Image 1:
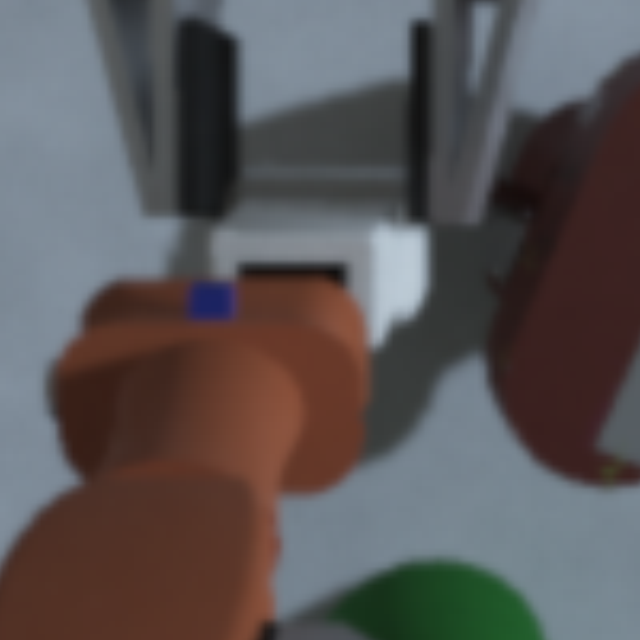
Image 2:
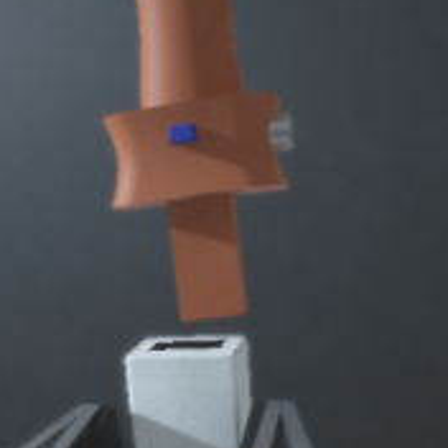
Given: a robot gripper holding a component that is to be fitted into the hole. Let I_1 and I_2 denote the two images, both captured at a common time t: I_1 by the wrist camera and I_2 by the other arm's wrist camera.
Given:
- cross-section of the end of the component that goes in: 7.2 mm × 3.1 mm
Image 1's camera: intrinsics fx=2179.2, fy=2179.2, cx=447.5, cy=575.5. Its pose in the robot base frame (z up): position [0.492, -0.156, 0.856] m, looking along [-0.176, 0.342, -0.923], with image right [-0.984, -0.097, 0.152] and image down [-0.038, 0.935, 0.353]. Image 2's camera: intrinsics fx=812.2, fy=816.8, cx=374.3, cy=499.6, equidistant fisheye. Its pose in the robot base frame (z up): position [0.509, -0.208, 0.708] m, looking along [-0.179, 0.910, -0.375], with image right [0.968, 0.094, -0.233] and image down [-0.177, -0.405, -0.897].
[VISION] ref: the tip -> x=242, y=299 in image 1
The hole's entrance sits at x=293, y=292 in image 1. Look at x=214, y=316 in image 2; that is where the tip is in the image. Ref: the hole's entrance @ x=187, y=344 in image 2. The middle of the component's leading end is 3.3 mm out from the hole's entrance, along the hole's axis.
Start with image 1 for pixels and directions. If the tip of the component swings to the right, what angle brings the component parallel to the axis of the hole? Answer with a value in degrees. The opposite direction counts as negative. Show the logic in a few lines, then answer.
Tip at x=242, y=299
50 mm back along its center line: x=161, y=579
If it were straight, that would be at x=78, y=504
The difference has a component of 77.1 px to the right
At about 18.57 px/mm, that's 77.1 / 18.57 = 4.2 mm
Its rear end leans asin(4.2 / 50) = 5° that way, so its tip points to the left
=> 5

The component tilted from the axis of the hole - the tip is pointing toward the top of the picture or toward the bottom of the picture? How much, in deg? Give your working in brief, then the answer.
Tip at x=242, y=299
50 mm back along its center line: x=161, y=579
If it were straight, that would be at x=78, y=504
The difference has a component of 75.3 px toward the bottom of the picture
At about 17.89 px/mm, that's 75.3 / 17.89 = 4.2 mm
Its rear end leans asin(4.2 / 50) = 5° that way, so its tip points toward the top of the picture
=> 5° up
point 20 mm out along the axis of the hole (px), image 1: x=248, y=355
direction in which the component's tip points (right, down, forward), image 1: [0.00, -0.41, 0.91]
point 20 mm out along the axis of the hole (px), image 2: x=179, y=172
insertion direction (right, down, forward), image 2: [0.00, 0.91, 0.41]
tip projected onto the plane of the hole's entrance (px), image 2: x=215, y=344
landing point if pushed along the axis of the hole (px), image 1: x=249, y=290
